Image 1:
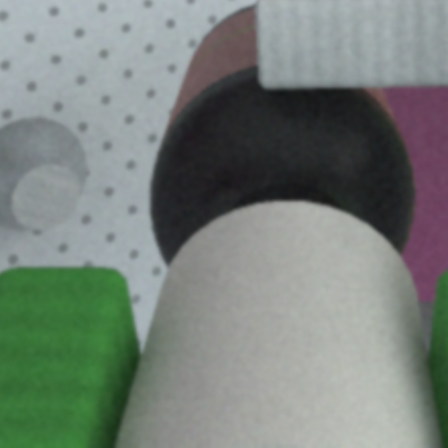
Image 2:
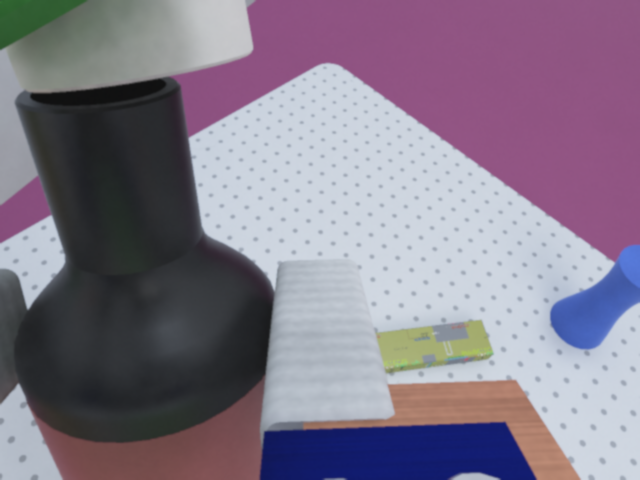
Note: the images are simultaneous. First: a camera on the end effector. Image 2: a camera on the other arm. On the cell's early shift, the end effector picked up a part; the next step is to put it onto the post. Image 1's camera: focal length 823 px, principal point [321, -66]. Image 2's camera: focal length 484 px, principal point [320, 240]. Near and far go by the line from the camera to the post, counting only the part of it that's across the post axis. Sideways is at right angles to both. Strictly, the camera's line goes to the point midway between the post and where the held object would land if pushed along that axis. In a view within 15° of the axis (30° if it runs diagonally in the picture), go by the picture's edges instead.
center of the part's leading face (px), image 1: [288, 315]
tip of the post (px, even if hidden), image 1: [289, 352]
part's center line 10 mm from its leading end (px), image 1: [283, 412]
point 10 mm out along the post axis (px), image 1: [292, 438]
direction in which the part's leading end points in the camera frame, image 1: [0.00, -0.24, 0.97]
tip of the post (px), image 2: [100, 88]
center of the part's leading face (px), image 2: [144, 68]
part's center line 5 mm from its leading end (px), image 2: [128, 11]
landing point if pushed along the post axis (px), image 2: [147, 87]
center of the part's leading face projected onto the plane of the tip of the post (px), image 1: [288, 302]
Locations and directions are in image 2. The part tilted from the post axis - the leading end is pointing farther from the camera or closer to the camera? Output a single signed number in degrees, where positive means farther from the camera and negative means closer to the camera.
-6
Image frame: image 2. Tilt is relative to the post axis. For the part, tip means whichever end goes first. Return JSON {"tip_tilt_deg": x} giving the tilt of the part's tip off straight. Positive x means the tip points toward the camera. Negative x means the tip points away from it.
{"tip_tilt_deg": 6}
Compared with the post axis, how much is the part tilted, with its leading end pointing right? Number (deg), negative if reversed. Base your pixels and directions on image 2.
+5
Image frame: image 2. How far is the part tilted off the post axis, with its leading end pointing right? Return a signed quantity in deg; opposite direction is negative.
+5
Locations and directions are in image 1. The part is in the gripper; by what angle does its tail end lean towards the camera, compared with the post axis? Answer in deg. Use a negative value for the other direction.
-7
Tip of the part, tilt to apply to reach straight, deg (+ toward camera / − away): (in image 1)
-7°
